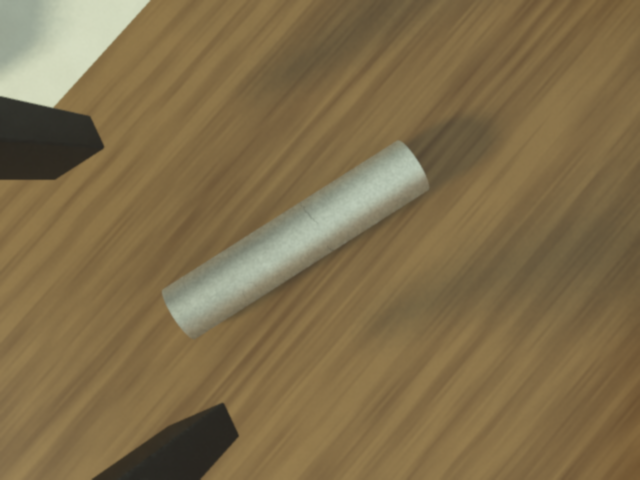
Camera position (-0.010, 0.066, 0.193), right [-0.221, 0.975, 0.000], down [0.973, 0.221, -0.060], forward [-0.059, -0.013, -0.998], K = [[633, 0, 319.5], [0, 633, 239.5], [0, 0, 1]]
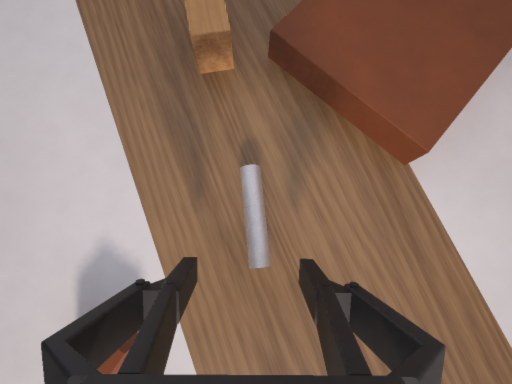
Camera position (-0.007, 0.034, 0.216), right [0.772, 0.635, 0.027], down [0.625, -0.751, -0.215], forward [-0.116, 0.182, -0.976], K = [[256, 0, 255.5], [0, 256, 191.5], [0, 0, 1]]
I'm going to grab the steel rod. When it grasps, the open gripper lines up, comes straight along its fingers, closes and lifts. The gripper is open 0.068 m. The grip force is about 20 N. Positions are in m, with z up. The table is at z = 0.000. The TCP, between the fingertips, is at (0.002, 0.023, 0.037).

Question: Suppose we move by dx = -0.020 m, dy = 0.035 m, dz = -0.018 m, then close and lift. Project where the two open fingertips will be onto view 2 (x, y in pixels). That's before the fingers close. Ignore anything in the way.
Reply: (213, 214) and (301, 216)

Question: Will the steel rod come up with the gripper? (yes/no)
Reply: no

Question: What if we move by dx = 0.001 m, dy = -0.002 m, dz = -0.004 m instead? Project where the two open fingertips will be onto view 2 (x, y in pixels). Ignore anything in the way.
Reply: (197, 272) and (297, 273)

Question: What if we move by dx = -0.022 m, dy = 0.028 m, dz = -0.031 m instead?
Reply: (207, 220) and (291, 222)

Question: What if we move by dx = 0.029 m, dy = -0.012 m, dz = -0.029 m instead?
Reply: (222, 305) and (311, 306)

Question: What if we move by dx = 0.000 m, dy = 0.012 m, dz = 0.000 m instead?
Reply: (209, 254) and (310, 256)

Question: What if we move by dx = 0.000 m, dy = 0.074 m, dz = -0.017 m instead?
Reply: (266, 191) and (352, 193)

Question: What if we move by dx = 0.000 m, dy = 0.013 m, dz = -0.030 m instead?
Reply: (215, 253) and (301, 255)
